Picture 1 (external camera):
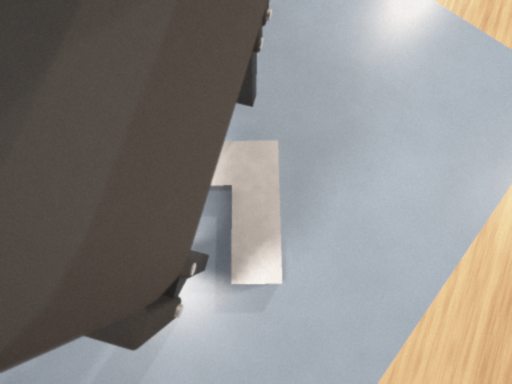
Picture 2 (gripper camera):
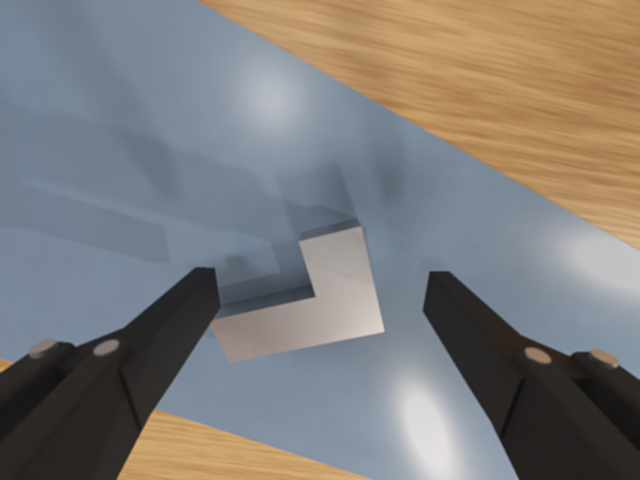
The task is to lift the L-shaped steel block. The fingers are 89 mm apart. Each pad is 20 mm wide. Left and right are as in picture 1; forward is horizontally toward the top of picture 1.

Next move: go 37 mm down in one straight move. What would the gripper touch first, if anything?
The table
